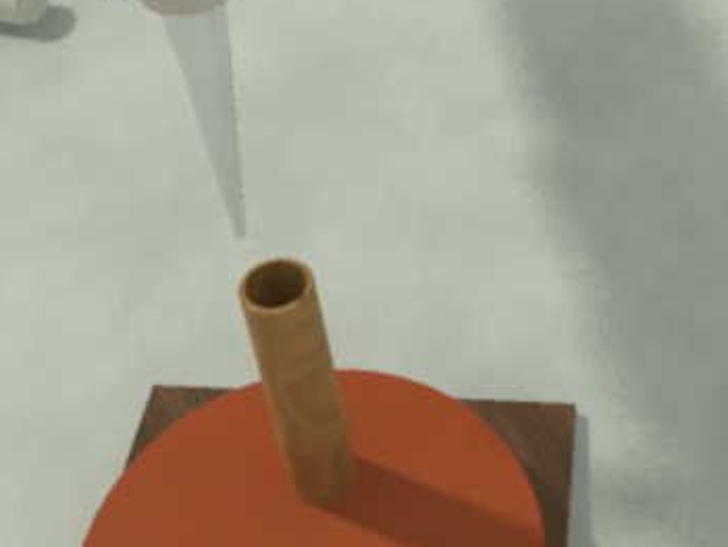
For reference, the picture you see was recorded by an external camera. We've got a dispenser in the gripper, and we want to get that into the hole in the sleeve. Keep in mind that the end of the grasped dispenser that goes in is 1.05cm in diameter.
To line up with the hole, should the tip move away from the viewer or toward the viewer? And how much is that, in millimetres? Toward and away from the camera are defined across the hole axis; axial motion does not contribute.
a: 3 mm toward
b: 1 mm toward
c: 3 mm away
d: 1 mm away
a

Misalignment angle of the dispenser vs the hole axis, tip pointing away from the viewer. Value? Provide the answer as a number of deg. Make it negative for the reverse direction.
-0.4

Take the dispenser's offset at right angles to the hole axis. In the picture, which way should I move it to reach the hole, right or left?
right

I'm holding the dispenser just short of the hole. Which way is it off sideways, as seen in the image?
Left.

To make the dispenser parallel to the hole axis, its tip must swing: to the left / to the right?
right

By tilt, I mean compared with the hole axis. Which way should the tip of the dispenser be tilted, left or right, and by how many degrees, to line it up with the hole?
Right, 2.2 degrees

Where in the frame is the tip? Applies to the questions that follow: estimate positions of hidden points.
[240, 234]

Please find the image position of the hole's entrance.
[275, 284]

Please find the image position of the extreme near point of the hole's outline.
[281, 306]

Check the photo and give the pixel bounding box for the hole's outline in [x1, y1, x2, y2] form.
[244, 261, 307, 308]

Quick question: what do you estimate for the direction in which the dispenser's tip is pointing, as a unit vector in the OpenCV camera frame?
[0.07, 0.79, 0.61]

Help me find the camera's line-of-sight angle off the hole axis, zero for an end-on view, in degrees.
44.4 degrees

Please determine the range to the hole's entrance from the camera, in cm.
26.2 cm

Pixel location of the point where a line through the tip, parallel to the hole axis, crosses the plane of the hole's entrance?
[252, 279]

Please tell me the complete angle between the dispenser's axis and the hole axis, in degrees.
2.3 degrees
